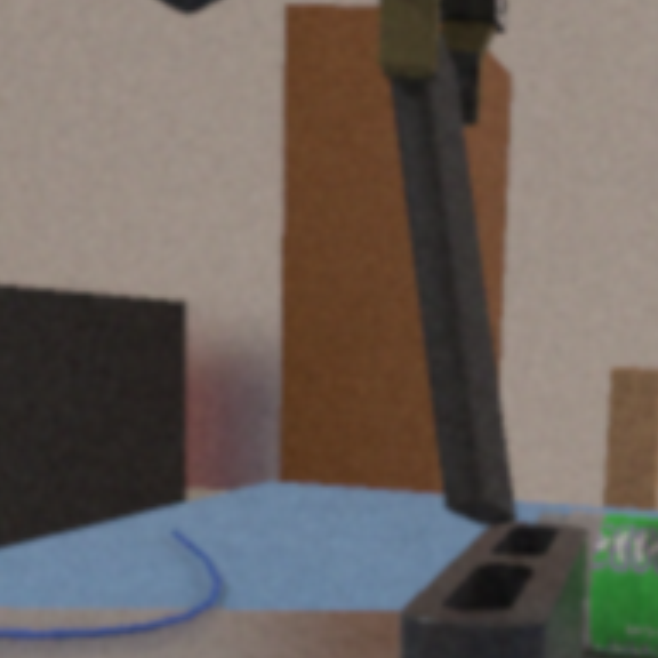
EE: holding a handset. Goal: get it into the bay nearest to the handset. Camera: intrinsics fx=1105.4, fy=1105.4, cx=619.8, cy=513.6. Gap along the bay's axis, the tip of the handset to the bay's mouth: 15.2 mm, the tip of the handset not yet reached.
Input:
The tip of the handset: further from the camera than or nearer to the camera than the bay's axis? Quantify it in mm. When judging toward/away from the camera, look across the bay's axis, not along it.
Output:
Can't tell exactly from this view: somewhere between 7 mm further and 24 mm further. I'd look again from closer, or from another side.

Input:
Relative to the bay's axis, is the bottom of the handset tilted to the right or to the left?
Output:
right

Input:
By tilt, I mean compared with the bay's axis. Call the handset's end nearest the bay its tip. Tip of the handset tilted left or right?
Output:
Right

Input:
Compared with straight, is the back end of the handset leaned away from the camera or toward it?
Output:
Away from the camera

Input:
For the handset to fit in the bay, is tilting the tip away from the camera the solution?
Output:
Yes

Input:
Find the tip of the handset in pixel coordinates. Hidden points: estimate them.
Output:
(484, 516)

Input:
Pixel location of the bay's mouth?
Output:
(492, 584)

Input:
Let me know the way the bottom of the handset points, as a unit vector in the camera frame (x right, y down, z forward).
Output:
[0.14, 0.98, -0.10]

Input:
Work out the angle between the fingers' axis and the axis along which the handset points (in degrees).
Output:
18.9 deg

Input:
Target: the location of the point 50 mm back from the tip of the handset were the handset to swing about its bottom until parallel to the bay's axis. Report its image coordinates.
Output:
(491, 318)

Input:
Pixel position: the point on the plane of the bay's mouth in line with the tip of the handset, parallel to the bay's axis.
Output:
(482, 575)

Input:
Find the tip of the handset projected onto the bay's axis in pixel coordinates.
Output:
(494, 524)
